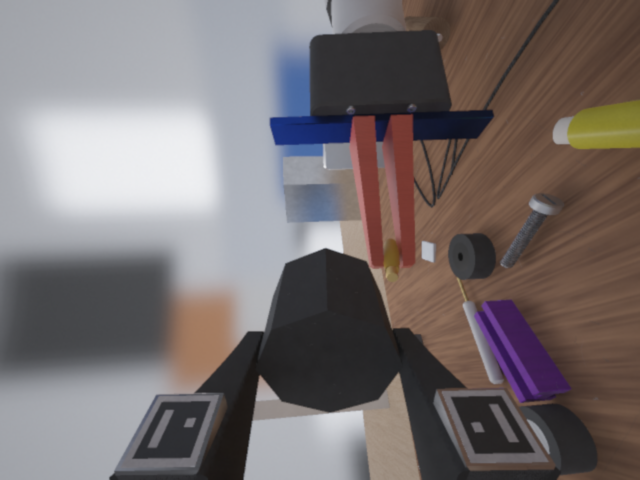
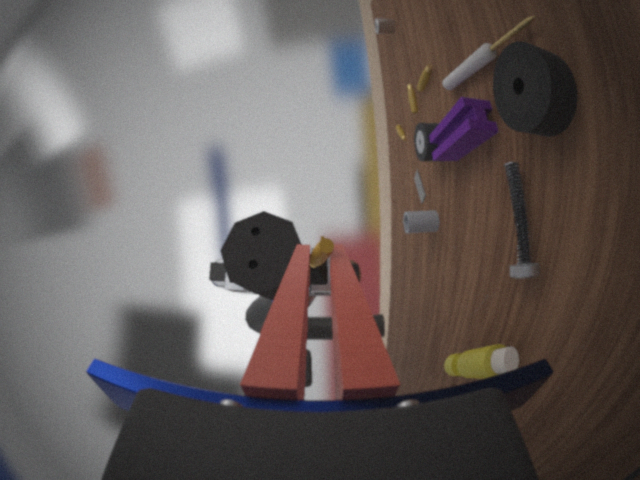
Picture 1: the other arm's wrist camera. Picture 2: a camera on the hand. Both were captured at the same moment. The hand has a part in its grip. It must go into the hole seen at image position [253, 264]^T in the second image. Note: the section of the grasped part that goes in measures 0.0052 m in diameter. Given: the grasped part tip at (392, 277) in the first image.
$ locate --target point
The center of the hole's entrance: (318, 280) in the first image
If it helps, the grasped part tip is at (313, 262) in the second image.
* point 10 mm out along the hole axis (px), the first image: (318, 268)
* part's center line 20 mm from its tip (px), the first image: (391, 255)
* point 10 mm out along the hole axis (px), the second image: (248, 260)
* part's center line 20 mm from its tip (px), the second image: (320, 253)
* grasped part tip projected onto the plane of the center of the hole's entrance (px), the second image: (313, 263)
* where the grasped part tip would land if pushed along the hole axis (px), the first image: (393, 279)
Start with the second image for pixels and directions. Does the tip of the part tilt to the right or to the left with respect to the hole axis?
left
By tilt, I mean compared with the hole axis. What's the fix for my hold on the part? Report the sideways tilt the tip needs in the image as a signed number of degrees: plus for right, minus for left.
11°
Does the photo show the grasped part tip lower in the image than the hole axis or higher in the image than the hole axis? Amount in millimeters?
higher, 0.8 mm
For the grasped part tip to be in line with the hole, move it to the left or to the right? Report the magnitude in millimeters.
left, 33.8 mm
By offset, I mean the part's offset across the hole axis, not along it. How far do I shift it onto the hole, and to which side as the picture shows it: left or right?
33.8 mm to the left
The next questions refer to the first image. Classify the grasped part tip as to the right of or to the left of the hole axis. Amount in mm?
right, 33.1 mm
